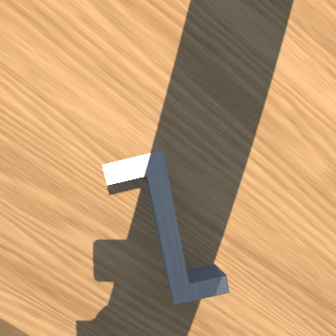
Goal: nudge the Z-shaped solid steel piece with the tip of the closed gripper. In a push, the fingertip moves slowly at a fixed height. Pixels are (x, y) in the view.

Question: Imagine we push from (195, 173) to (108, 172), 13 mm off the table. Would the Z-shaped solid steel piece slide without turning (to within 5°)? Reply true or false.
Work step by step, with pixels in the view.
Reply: In the view, it goes mostly left.
The center of mass is at (166, 229).
The push's line passes above the center of mass.
Pushing left, above the center of mass, turns it counterclockwise.
Answer: false
